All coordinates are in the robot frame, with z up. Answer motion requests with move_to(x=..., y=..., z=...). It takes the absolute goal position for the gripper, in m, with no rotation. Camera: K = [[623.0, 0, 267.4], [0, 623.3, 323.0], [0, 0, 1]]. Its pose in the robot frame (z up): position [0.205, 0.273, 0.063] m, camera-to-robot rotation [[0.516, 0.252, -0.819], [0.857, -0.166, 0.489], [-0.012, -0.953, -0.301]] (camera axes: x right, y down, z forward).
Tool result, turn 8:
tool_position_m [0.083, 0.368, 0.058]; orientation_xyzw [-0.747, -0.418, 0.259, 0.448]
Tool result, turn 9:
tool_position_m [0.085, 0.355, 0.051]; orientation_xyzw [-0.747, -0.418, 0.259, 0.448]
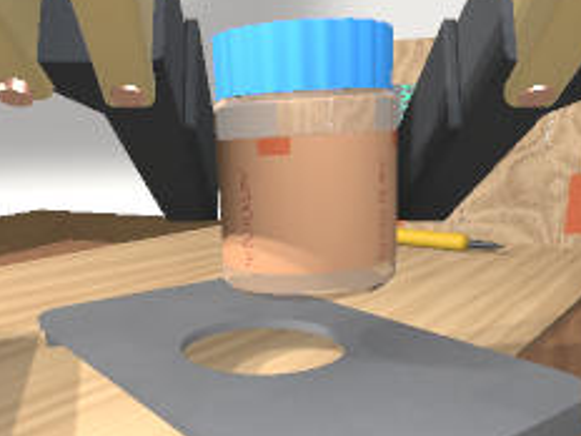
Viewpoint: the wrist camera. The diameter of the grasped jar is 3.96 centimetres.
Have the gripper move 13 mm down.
move_to(x=0.085, y=0.355, z=0.038)

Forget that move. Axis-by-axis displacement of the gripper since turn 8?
[0.002, -0.013, -0.007]
